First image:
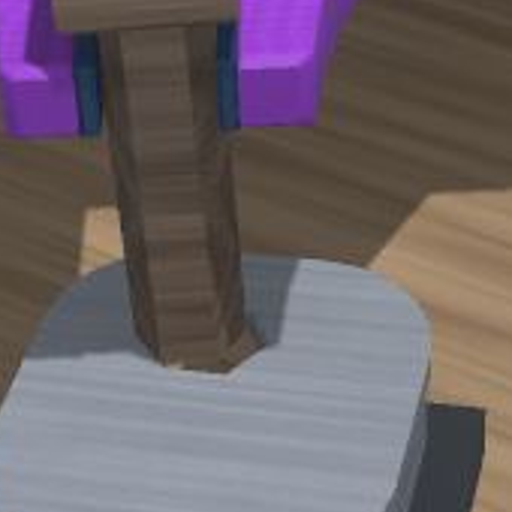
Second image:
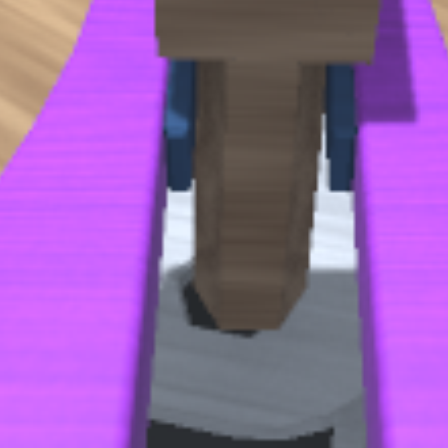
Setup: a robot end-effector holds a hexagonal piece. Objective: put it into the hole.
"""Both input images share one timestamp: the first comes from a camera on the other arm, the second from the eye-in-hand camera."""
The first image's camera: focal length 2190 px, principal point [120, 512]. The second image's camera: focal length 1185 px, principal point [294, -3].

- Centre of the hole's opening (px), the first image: [208, 336]
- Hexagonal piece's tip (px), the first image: [191, 332]
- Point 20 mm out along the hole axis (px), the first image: [196, 171]
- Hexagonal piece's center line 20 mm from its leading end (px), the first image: [172, 167]
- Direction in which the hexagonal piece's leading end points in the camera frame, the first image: [0.11, 0.73, 0.67]
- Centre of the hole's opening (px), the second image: [233, 285]
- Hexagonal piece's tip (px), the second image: [250, 287]
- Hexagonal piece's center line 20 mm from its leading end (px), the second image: [256, 157]
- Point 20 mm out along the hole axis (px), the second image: [231, 155]
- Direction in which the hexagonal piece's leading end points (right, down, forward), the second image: [-0.05, 0.75, 0.66]
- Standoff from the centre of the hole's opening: 0.3 mm
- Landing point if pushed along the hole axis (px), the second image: [250, 289]
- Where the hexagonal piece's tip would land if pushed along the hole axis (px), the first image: [191, 334]
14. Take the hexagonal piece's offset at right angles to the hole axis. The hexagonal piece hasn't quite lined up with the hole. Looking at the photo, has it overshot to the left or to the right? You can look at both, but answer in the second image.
It has overshot to the right.
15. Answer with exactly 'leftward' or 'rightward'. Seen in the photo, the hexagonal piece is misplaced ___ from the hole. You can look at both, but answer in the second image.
rightward
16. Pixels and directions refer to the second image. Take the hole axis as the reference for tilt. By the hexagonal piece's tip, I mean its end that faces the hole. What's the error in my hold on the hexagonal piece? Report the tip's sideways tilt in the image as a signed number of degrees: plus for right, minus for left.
-2°
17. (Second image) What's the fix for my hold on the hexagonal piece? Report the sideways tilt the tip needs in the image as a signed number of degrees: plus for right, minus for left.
2°
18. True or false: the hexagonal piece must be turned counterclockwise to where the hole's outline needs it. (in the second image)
False
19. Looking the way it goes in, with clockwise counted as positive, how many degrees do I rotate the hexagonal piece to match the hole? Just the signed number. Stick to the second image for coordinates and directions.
+13
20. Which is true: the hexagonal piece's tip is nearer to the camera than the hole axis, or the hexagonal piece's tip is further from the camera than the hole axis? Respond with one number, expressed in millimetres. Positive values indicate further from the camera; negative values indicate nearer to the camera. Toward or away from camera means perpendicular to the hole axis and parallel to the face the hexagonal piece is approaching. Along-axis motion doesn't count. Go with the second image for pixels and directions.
-0.5
